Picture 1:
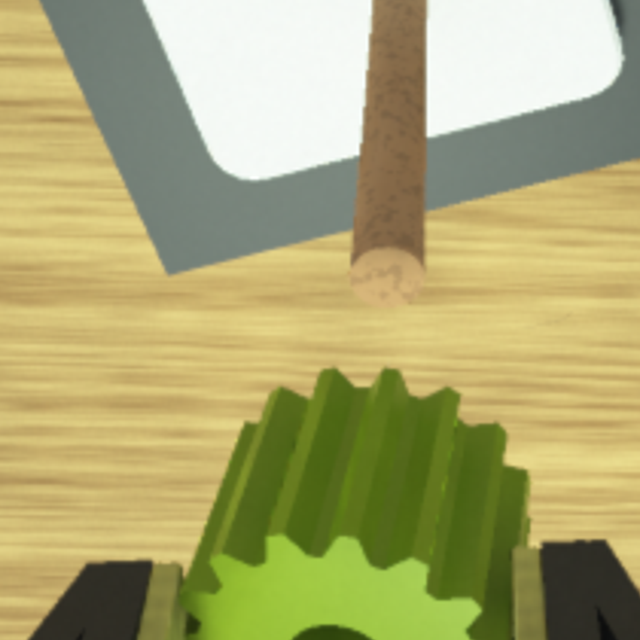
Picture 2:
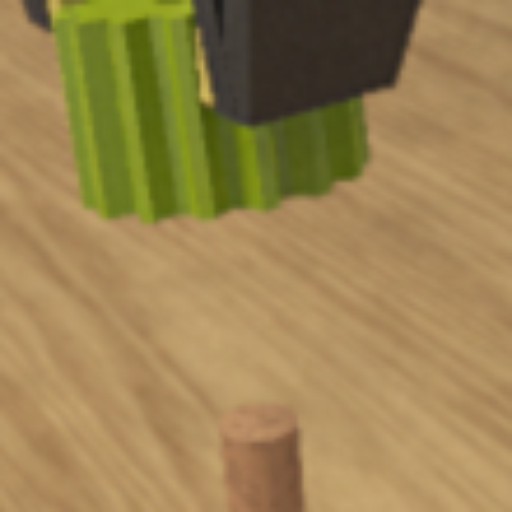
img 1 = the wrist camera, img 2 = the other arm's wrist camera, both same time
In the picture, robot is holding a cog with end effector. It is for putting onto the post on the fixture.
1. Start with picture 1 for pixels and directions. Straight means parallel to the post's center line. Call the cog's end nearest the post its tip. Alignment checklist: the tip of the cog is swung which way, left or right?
right

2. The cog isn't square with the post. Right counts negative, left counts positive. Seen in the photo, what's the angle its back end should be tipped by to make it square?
-9°

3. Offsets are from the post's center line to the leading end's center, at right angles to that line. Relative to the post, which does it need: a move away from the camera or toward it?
toward

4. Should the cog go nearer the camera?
Yes
